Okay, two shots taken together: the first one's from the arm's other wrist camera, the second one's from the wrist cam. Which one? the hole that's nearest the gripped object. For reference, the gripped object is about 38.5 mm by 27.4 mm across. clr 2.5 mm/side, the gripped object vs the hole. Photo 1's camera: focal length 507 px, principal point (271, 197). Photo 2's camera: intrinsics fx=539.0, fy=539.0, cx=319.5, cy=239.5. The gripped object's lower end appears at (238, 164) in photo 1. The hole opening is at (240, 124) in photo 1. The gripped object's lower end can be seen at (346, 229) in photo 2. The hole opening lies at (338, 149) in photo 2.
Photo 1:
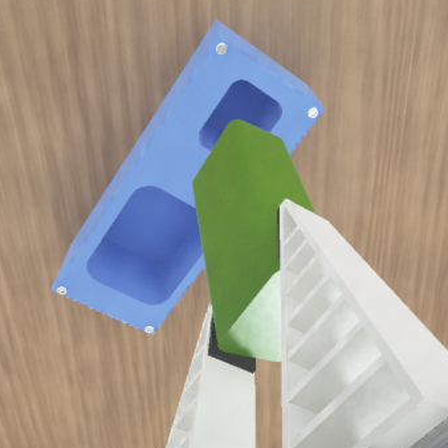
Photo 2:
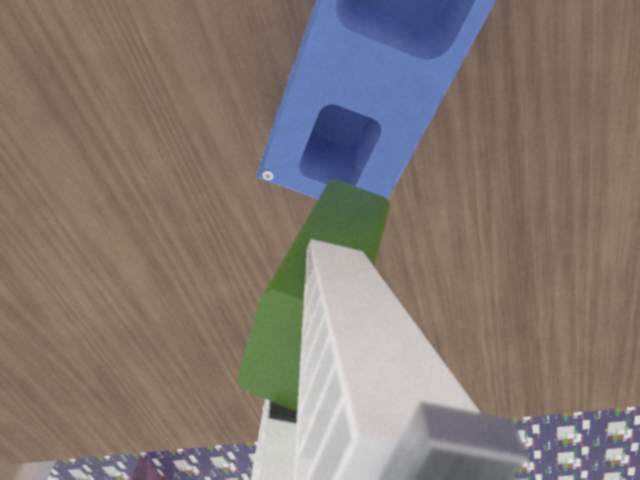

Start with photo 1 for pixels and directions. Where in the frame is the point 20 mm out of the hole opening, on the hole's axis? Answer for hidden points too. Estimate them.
(242, 136)
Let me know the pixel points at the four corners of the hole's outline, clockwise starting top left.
(238, 74), (287, 108), (241, 170), (193, 140)
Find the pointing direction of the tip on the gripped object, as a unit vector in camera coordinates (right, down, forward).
[-0.22, -0.61, 0.76]
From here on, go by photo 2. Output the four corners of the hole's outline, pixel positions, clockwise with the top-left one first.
(323, 100), (386, 123), (352, 193), (294, 173)
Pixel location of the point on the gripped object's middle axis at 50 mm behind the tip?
(319, 294)
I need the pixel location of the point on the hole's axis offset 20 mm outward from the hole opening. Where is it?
(337, 169)
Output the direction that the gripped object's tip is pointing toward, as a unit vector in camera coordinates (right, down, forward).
[0.22, -0.45, 0.87]
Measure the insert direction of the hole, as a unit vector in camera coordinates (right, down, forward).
[0.07, -0.61, 0.79]
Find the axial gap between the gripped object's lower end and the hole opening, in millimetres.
65 mm
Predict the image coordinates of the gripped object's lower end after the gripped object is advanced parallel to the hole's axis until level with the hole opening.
(350, 152)
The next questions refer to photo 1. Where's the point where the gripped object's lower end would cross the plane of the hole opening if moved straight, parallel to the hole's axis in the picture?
(230, 118)
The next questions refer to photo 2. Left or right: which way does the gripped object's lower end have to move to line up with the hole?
left
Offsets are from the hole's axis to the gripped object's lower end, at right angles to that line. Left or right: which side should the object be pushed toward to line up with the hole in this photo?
left
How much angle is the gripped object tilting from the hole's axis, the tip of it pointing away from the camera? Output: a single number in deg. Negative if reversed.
10
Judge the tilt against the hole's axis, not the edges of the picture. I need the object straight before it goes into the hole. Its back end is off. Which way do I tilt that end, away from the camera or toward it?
Away from the camera.
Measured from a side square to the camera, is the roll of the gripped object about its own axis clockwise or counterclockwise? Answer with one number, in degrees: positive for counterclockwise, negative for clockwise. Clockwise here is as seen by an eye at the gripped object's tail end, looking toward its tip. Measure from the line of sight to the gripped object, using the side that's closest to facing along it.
2
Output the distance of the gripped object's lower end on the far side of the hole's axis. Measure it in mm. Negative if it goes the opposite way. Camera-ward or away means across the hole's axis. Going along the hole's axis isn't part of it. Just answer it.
2
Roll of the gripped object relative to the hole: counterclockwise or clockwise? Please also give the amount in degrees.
counterclockwise, 5°
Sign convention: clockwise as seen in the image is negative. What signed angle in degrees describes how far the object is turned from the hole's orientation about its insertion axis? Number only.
5
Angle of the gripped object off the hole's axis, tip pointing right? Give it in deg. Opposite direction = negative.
9
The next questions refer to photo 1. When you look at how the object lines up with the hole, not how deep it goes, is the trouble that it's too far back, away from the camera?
No
